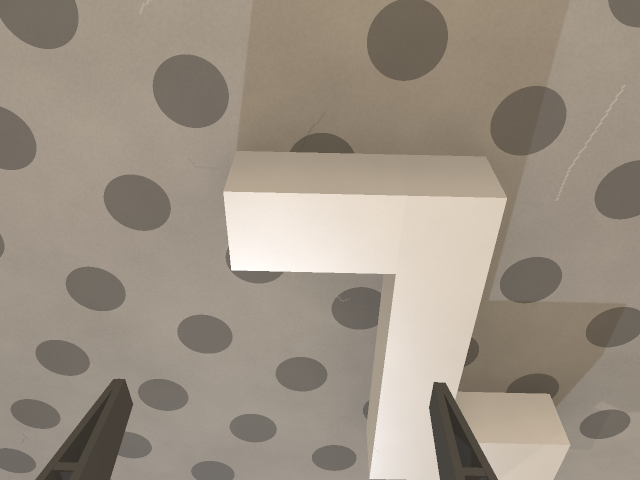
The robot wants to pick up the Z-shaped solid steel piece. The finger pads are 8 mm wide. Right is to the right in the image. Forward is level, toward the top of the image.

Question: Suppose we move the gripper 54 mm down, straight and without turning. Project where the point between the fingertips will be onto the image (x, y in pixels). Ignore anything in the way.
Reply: [293, 245]

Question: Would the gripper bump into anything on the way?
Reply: Yes.

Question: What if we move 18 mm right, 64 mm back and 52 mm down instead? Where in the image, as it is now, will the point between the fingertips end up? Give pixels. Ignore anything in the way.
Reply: [347, 390]

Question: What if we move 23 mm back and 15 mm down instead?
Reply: [287, 403]

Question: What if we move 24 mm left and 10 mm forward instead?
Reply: [158, 360]
